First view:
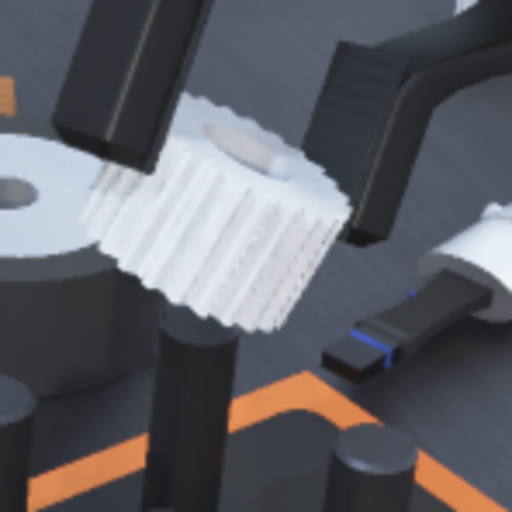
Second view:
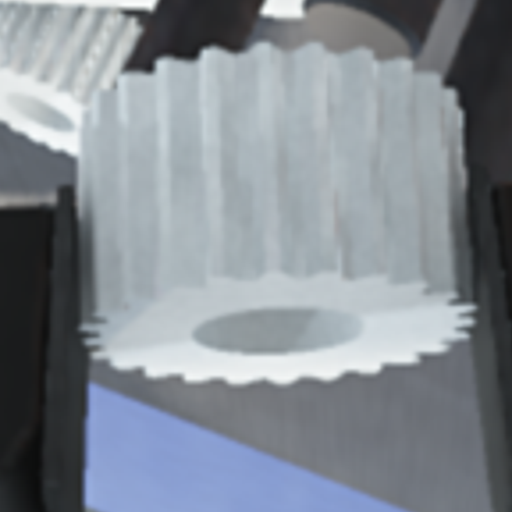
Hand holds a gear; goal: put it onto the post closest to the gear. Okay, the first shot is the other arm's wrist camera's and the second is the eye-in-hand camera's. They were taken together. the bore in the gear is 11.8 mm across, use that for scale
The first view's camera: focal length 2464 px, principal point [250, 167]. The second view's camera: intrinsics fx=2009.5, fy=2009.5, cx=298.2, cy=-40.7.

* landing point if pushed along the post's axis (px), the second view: [313, 20]
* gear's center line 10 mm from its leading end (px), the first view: [224, 191]

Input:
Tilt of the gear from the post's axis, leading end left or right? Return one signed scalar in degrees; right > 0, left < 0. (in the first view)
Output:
-23

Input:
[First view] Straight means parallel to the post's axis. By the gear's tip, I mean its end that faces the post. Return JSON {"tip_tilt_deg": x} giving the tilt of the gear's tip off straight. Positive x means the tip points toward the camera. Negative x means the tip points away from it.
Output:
{"tip_tilt_deg": 11}

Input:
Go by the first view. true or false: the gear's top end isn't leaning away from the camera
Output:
false
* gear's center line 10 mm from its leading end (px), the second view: [275, 255]
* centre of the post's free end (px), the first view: [201, 319]
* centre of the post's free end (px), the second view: [357, 35]
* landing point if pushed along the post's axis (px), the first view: [174, 324]
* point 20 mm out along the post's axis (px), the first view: [218, 169]

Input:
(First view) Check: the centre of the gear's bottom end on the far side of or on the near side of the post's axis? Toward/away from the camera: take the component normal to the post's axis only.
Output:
near side

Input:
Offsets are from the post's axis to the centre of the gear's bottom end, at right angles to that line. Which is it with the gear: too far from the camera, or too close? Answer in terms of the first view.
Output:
Too close to the camera, 2 mm.
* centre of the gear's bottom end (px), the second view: [269, 119]
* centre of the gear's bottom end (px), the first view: [181, 263]
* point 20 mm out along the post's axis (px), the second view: [249, 283]
